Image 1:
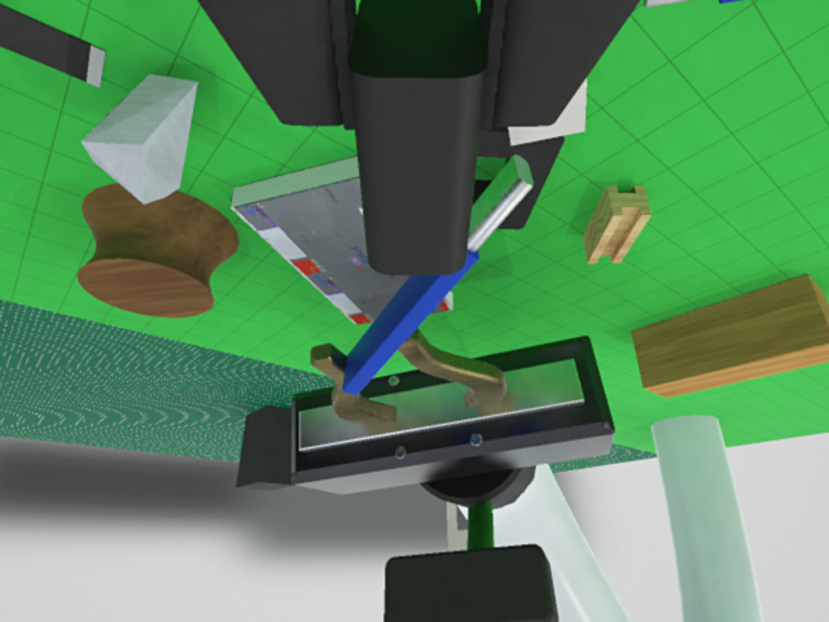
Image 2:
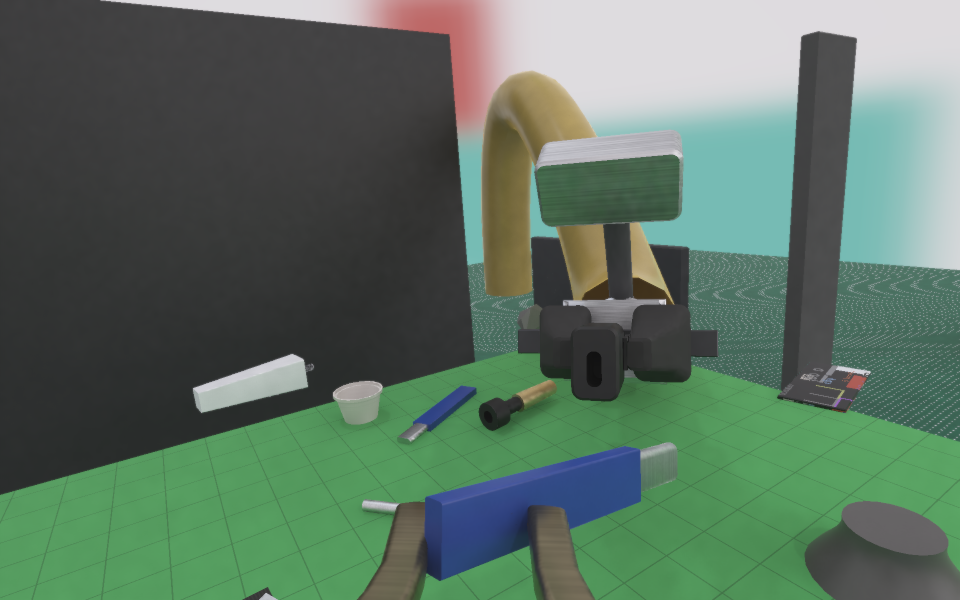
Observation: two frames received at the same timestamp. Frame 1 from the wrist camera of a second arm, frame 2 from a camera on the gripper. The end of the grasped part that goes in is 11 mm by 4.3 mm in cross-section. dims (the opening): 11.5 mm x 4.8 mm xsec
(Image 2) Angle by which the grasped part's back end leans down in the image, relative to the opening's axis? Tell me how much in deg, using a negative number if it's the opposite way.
-2

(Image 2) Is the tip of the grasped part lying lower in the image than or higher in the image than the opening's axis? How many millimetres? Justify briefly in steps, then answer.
Tip at [670, 461], opening at [594, 369]
Gap along the axis ≈ 7.7 mm
Pushed straight in, it lands at [670, 453]
Its miss has a component of 79.8 px down in the image
Scale that way ≈ 3.17 px/mm
Offset = 79.8 / 3.17 = 25.2 mm
Answer: 25.2 mm lower

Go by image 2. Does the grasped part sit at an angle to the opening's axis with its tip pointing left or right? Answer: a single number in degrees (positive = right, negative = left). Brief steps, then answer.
Tip at [670, 461]
50 mm back along its center line: [561, 496]
If it were straight, that would be at [679, 532]
The difference has a component of 119.6 px left
At about 4.79 px/mm, that's 119.6 / 4.79 = 25.0 mm
Its back end leans asin(25.0 / 50) = 30° that way, so its tip points right
Answer: +30

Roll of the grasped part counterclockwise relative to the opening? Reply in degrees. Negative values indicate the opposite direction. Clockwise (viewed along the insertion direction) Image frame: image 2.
+1
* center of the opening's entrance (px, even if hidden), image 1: [416, 219]
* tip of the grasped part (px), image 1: [523, 169]
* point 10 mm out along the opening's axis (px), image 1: [416, 261]
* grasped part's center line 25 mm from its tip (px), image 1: [458, 247]
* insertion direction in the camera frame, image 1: [0.00, -0.64, -0.77]
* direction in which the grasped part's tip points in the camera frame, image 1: [0.50, -0.58, -0.64]
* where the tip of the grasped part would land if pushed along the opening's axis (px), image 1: [529, 137]

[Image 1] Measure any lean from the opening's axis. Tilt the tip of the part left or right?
Left

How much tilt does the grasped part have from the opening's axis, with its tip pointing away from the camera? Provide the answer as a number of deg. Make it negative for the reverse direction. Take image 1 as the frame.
+8

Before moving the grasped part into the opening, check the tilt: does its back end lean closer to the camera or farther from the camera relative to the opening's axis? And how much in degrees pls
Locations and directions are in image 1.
8 deg closer
